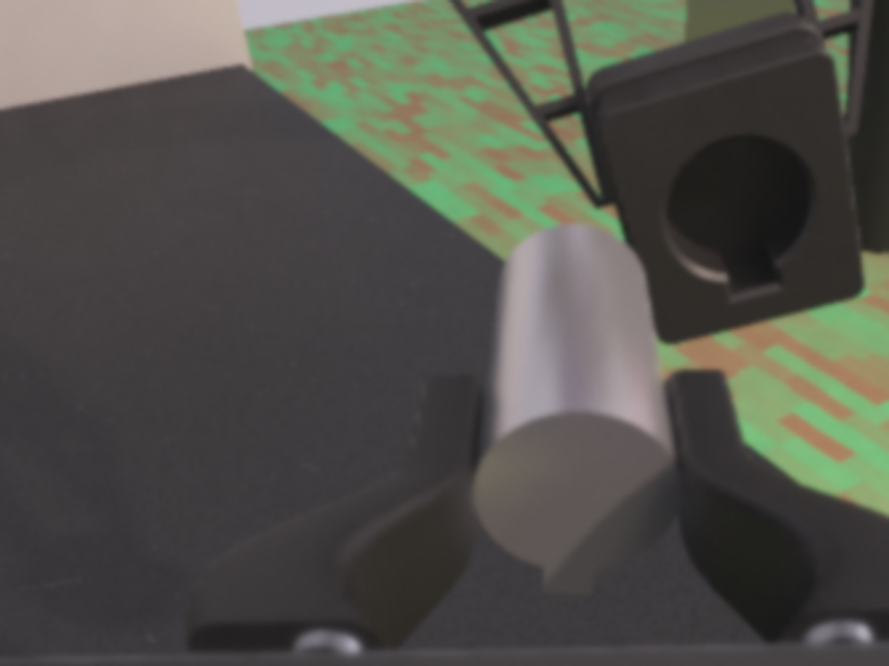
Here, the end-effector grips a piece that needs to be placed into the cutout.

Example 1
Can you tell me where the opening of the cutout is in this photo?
(739, 211)
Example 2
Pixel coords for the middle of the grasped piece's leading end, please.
(572, 292)
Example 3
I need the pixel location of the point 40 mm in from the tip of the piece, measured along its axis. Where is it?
(576, 461)
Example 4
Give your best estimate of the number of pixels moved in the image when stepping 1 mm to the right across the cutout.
6.1
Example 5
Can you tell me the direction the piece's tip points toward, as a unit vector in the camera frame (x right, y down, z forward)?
[0.01, -0.53, 0.85]
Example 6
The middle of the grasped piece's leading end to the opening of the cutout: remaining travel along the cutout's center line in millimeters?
23 mm
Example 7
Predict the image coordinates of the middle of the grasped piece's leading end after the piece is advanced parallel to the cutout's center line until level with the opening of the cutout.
(569, 232)
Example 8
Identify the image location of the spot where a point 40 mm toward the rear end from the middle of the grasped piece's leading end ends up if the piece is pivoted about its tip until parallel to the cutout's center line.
(579, 455)
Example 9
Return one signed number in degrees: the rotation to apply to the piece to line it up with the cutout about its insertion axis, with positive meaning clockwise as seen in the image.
-20.3
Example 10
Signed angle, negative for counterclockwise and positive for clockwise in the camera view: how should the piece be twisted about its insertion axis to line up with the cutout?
-20.3°
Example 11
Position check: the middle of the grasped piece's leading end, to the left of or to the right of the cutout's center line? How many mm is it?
left, 28 mm
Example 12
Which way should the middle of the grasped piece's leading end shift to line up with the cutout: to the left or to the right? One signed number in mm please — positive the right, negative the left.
+28
